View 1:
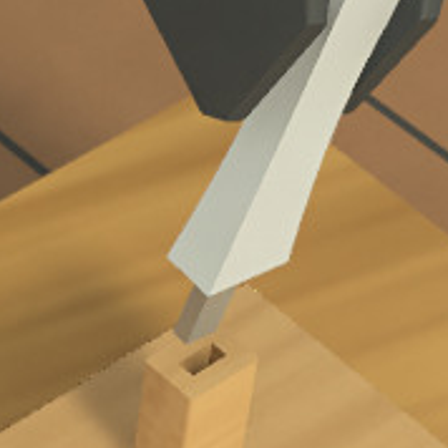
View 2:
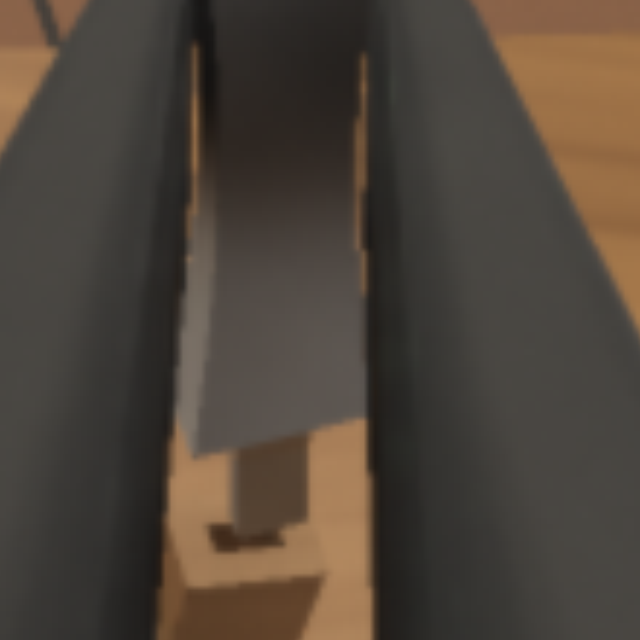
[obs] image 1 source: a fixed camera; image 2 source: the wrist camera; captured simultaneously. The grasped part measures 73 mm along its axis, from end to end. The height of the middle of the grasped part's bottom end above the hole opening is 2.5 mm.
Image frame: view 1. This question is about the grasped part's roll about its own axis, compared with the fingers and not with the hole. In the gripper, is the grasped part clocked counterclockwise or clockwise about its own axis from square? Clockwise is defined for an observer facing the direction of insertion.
counterclockwise
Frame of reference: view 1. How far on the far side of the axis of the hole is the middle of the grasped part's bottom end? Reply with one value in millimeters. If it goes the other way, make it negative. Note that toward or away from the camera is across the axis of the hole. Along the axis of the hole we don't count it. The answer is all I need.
0
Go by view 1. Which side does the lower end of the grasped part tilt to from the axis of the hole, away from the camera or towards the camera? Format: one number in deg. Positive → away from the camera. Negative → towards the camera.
-5
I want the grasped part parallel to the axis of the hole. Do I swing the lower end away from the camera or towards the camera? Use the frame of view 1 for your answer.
away
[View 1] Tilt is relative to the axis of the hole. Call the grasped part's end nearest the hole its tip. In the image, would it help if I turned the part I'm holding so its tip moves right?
Yes
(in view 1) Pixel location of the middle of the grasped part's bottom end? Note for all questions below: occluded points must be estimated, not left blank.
(194, 332)
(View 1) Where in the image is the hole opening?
(202, 359)
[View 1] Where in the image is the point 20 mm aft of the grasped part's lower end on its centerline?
(277, 151)
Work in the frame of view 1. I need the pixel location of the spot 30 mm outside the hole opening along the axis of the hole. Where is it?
(245, 83)
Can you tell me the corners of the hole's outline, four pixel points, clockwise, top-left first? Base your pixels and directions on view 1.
(177, 363), (211, 342), (226, 355), (192, 376)
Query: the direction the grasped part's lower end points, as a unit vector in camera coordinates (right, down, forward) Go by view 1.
[-0.30, 0.65, 0.70]
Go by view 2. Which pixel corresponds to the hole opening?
(245, 535)
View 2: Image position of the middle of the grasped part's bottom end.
(267, 520)
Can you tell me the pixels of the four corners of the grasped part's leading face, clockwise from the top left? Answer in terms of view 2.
(229, 517), (297, 500), (306, 523), (237, 540)
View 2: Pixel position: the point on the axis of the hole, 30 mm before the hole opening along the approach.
(395, 122)
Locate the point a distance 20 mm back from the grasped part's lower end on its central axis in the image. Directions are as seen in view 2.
(275, 227)
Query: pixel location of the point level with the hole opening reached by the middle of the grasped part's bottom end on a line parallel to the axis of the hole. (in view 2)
(256, 552)
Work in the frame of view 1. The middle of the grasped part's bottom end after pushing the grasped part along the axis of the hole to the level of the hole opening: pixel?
(190, 353)
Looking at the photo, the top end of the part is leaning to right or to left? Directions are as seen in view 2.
left
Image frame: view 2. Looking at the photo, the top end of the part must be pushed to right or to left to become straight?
right
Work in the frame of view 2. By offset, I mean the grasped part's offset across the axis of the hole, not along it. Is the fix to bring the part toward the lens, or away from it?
Away from the lens, 1 mm.
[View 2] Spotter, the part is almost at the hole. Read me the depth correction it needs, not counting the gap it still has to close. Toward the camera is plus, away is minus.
-1 mm
